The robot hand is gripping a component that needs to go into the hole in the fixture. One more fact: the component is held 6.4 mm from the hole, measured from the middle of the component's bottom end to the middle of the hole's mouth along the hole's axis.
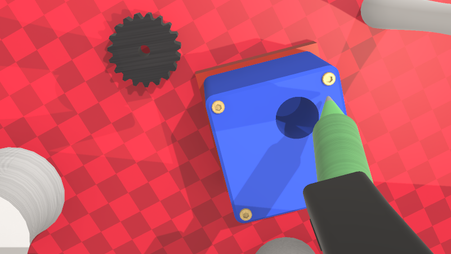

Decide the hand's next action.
Tilt the component's back end 8.9° right and 10.1° toward the top of the picture, pivoting on its leading end. Move the component 12.0 mm left and 10.7 mm toward the bottom of the picture. Then push it straight in.
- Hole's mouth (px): (297, 118)
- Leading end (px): (328, 97)
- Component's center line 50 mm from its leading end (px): (338, 150)
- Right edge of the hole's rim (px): (318, 117)
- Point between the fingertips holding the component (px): (348, 241)
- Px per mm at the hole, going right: 2.2
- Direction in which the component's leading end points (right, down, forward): [0.13, -0.44, 0.89]
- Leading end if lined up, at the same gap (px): (300, 121)
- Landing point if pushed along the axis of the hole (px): (324, 94)
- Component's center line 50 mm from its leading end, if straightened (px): (363, 127)
